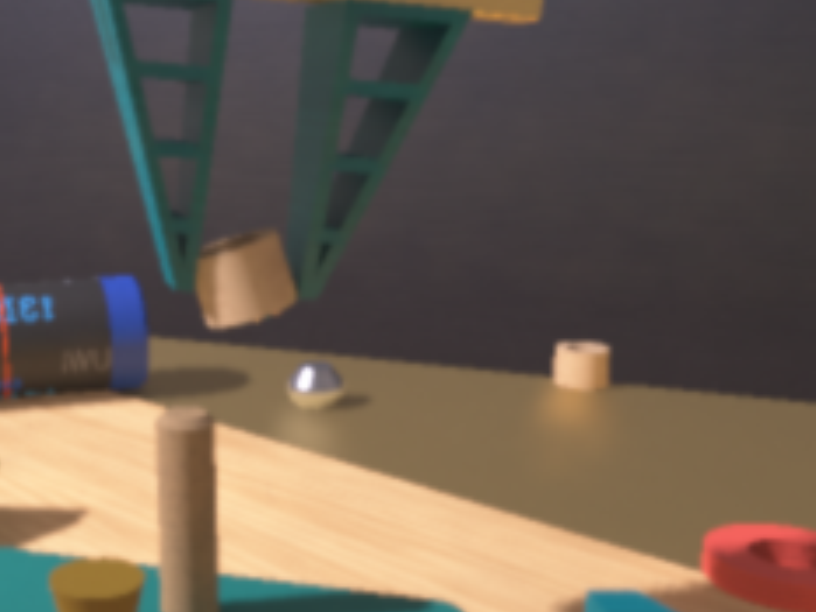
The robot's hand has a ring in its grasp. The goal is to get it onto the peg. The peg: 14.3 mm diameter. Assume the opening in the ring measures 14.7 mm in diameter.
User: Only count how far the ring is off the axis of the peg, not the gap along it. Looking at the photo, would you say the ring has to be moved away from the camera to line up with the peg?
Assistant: No
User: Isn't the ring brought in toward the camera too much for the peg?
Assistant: No
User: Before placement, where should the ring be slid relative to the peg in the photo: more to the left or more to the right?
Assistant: It should be slid more to the left.
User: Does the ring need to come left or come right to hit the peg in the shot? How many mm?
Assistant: Left, 16.8 mm
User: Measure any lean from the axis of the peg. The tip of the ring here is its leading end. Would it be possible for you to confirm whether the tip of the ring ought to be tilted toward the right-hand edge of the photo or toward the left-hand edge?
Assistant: It ought to be tilted toward the left-hand edge.
